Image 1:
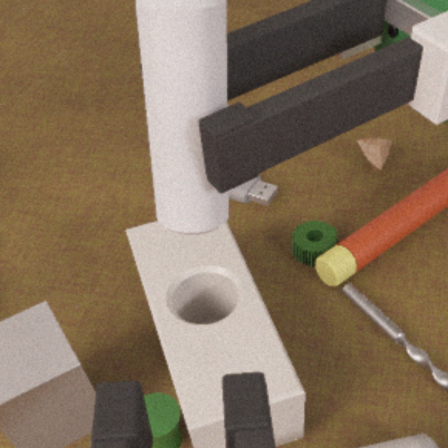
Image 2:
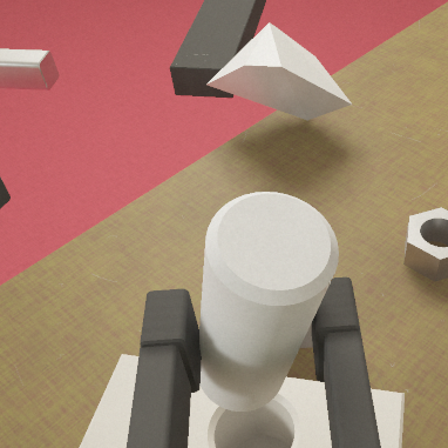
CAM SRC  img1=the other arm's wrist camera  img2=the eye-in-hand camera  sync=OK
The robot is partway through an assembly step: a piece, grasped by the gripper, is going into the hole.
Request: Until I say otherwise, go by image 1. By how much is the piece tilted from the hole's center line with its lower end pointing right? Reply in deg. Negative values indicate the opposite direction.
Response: -7
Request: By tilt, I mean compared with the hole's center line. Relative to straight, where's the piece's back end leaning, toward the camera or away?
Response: It's leaning away from the camera.
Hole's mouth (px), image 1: (204, 294)
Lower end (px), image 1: (193, 220)
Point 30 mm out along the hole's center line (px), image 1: (194, 240)
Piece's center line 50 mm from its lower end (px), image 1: (184, 64)
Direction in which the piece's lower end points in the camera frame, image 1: [-0.01, 0.76, 0.65]
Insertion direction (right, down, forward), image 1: [0.05, 0.56, 0.83]
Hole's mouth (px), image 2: (254, 429)
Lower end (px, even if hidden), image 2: (241, 370)
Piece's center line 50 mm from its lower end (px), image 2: (262, 287)
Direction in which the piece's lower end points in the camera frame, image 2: [-0.20, 0.50, 0.84]
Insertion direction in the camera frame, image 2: [0.00, 0.66, 0.75]
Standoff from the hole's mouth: 39.7 mm
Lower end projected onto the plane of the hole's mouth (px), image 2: (252, 432)
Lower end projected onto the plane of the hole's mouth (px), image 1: (206, 294)
